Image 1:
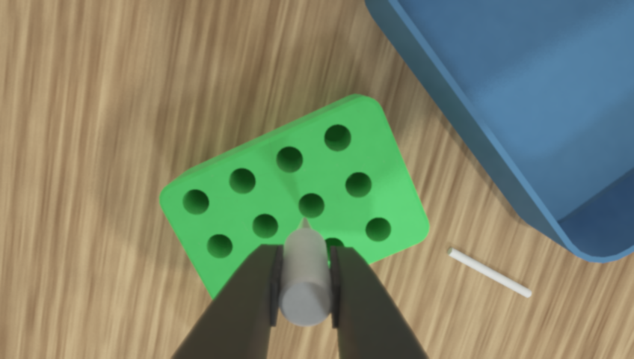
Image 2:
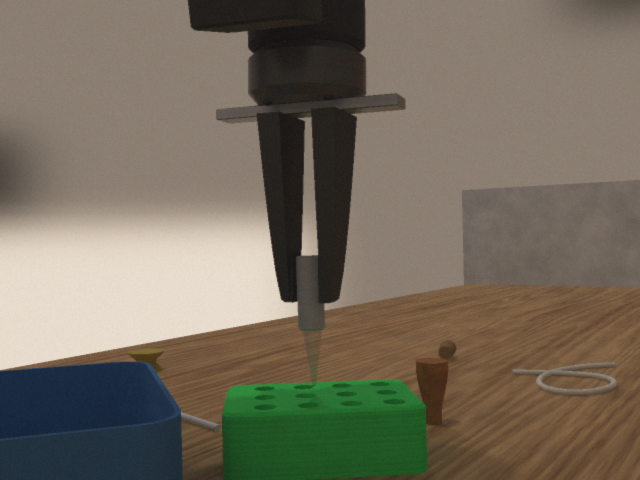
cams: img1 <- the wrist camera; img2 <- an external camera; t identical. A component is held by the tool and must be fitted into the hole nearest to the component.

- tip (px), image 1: (304, 219)
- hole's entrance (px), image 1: (311, 205)
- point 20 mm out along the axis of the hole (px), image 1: (311, 220)
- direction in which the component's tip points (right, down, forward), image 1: [-0.03, -0.23, 0.97]
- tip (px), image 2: (313, 385)
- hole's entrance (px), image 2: (305, 395)
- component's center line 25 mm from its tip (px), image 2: (312, 337)
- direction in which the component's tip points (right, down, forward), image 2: [0.04, 1.00, 0.00]
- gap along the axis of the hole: 4.6 mm
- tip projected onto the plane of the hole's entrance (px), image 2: (314, 394)
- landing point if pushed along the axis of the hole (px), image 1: (304, 216)
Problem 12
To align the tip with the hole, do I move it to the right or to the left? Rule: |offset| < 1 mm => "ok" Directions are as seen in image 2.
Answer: left
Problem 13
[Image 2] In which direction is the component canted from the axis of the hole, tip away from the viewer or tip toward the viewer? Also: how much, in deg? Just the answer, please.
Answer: 0°
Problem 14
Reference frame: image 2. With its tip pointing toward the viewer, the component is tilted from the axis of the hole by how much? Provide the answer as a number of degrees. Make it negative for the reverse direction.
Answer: 0
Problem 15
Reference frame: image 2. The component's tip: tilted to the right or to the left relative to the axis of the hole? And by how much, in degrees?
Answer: 1° right
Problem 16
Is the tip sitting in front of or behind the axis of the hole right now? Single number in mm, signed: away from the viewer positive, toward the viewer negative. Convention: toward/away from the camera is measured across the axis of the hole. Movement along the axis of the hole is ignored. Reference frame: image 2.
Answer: 3.2
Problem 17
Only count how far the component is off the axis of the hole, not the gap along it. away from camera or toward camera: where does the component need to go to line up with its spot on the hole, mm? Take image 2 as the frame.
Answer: toward camera, 3.2 mm
